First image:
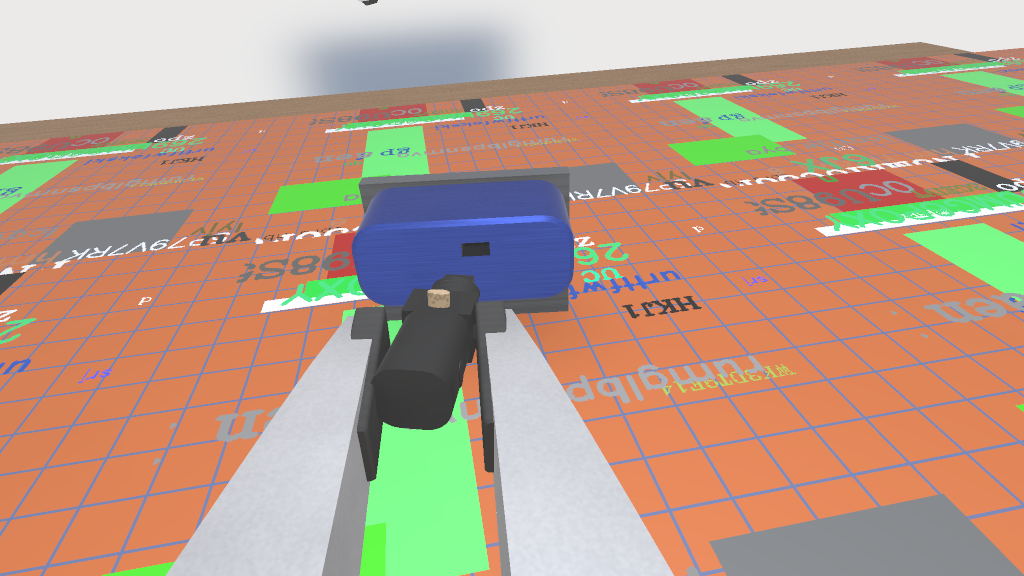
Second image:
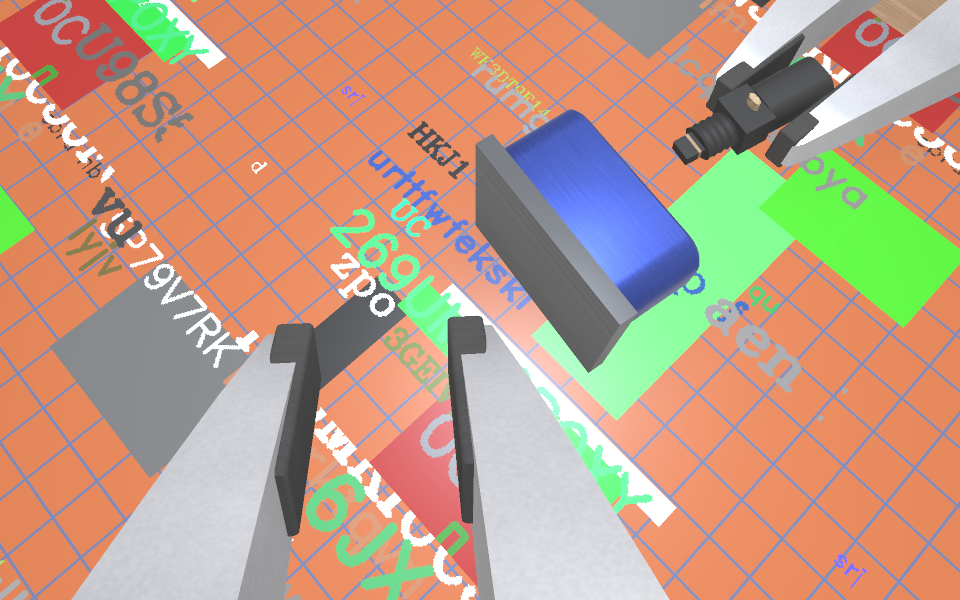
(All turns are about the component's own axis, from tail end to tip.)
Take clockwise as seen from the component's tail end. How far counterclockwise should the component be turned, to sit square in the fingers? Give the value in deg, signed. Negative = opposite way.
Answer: 1
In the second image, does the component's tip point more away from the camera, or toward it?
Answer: toward
